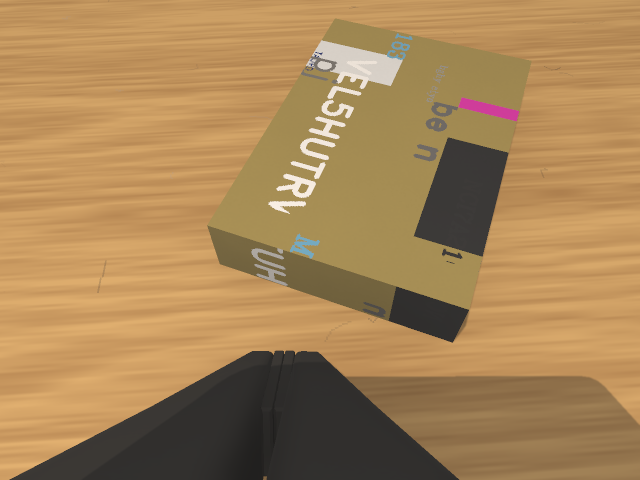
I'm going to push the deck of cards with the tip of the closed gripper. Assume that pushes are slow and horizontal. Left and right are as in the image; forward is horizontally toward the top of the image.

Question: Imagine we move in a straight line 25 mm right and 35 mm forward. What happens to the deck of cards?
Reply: It slides, and turns counterclockwise by about 10° (seen from above).
